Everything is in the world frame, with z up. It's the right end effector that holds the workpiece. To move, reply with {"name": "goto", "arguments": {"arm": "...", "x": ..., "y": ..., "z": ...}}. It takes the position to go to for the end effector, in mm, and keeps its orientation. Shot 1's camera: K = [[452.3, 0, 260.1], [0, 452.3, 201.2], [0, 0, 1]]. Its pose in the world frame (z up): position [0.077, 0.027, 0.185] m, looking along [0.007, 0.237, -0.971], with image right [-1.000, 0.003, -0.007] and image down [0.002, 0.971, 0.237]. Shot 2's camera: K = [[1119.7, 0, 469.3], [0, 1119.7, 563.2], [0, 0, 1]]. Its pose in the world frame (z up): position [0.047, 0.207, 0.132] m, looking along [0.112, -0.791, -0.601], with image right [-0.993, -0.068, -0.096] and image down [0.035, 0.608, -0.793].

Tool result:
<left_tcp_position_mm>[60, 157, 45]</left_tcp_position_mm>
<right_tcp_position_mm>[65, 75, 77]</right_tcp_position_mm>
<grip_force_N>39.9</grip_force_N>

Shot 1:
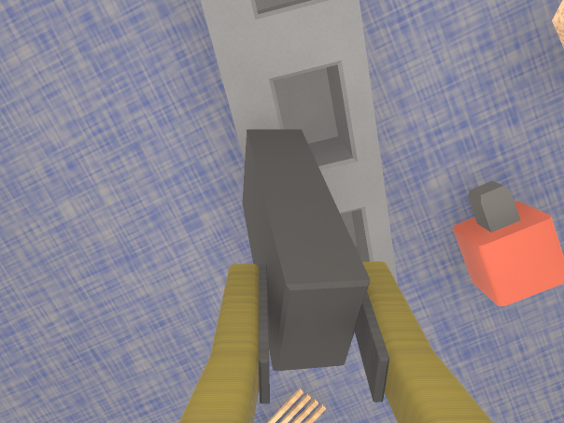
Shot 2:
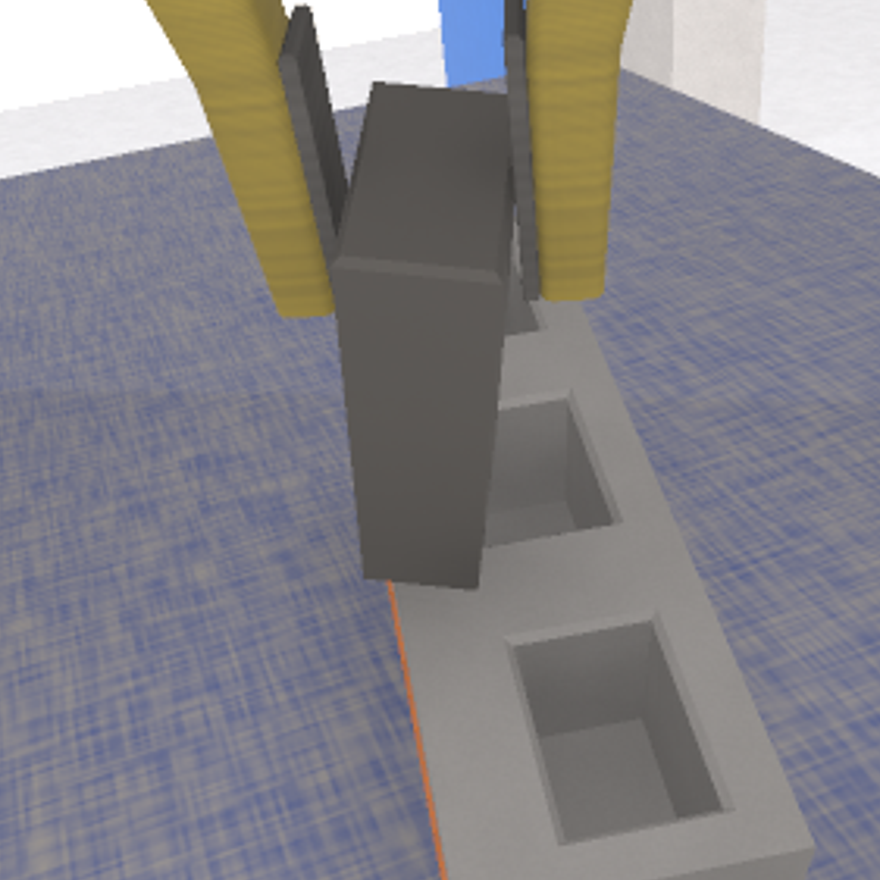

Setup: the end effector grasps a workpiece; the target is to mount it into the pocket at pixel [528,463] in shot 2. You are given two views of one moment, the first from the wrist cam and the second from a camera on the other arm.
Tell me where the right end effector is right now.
[65, 75, 77]
